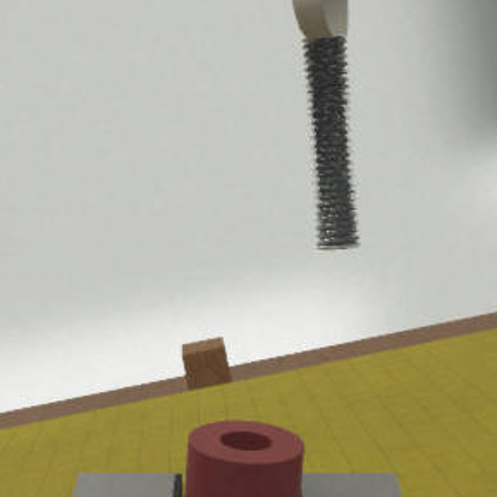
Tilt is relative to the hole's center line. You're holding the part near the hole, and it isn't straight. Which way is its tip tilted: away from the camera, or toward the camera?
toward
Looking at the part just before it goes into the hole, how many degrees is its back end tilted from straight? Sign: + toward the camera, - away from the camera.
-3°
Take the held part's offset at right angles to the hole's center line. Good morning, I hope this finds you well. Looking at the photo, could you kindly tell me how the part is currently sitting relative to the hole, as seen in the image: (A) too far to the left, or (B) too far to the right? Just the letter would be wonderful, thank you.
B
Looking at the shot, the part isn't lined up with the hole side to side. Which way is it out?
Right
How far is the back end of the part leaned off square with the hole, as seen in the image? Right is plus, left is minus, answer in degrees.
-9°
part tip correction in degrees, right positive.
-9
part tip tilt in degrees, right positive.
9
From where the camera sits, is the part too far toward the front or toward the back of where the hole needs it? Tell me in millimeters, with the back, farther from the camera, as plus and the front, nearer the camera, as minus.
-1 mm
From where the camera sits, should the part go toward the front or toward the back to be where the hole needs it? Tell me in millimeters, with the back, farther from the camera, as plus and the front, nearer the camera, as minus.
+1 mm
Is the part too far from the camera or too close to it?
Too close to the camera, by 1 mm.
